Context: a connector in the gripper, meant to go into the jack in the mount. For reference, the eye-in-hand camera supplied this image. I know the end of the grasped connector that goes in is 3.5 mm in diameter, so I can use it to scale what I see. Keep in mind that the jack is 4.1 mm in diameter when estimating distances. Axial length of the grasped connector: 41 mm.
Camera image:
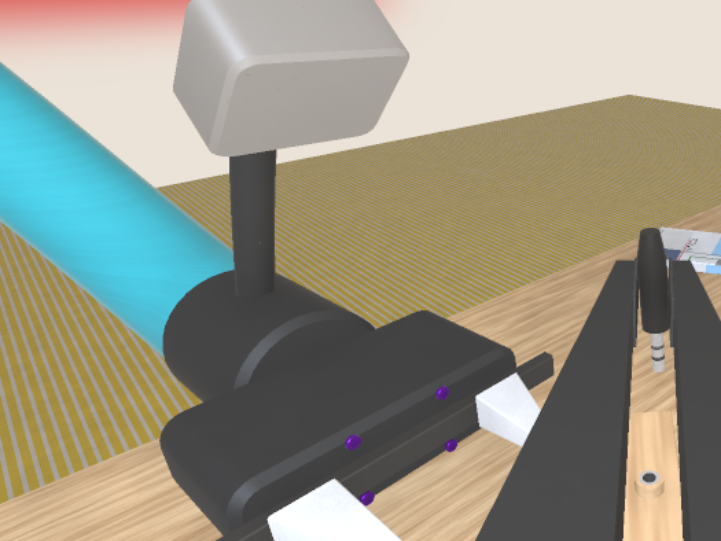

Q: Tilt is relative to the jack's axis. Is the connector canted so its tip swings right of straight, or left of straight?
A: Right
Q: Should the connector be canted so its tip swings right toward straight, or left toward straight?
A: Left
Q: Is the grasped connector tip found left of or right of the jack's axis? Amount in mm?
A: 3.2 mm right
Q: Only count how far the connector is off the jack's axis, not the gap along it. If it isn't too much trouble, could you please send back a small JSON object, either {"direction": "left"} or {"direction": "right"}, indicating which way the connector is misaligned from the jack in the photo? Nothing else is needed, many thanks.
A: {"direction": "right"}
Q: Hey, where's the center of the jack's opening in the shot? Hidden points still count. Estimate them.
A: (649, 477)
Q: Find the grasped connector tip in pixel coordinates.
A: (658, 370)
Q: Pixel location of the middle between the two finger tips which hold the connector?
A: (653, 279)
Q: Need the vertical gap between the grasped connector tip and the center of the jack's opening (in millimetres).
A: 39.3
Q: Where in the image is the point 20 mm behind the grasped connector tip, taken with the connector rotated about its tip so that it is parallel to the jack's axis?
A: (658, 307)
